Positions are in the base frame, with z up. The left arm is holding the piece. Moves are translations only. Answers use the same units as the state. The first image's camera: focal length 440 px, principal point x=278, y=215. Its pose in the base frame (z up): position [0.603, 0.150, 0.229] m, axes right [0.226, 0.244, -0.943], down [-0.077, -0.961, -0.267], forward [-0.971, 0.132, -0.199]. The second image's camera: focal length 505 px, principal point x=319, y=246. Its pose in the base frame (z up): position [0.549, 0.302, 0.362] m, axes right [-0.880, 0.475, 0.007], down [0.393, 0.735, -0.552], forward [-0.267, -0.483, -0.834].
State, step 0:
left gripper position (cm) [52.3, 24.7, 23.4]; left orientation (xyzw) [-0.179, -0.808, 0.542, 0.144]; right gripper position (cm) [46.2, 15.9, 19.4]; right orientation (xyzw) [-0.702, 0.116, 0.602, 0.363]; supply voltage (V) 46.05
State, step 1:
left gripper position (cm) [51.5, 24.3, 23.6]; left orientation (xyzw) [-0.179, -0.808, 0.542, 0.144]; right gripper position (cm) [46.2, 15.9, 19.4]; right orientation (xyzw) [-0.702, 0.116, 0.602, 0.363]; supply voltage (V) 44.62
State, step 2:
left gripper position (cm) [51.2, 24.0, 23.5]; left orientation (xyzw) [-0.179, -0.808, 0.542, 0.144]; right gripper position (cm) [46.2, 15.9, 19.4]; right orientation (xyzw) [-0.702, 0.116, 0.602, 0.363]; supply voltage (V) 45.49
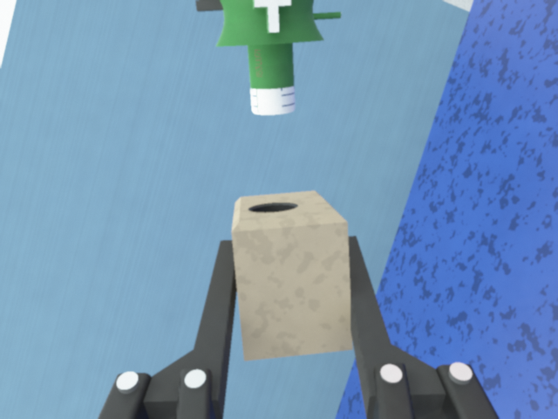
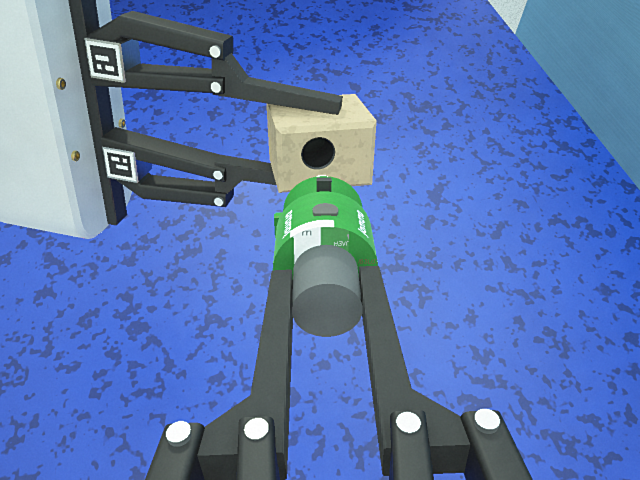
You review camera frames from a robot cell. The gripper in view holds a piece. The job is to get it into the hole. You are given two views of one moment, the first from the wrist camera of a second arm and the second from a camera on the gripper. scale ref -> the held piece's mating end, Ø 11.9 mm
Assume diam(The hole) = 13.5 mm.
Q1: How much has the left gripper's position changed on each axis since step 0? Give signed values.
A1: [-1.1, -0.7, 0.1]
